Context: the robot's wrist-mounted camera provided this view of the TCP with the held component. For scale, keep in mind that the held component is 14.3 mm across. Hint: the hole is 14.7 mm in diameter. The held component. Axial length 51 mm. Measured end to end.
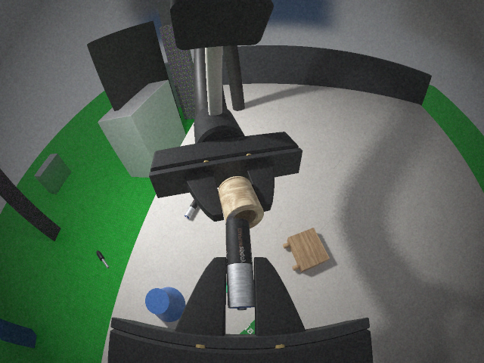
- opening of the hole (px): [245, 218]
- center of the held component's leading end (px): [237, 223]
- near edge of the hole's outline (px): [243, 211]
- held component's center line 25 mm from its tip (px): [239, 263]
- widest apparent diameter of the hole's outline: 24 px
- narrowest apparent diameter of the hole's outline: 14 px
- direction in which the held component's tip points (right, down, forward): [-0.06, -0.77, 0.64]
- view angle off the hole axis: 52.7°
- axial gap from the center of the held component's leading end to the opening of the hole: 2.3 mm
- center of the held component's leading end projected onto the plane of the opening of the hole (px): [236, 220]
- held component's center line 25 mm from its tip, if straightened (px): [249, 258]
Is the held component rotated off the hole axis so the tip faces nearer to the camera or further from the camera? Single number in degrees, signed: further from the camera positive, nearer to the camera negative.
-8.1
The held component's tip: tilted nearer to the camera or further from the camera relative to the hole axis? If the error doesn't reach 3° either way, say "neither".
nearer
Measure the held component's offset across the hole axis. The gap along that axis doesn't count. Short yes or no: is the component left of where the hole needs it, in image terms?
Yes
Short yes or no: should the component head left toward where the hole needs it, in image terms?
No
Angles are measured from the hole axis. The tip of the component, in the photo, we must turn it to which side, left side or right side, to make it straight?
left
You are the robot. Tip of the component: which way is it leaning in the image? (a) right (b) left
a
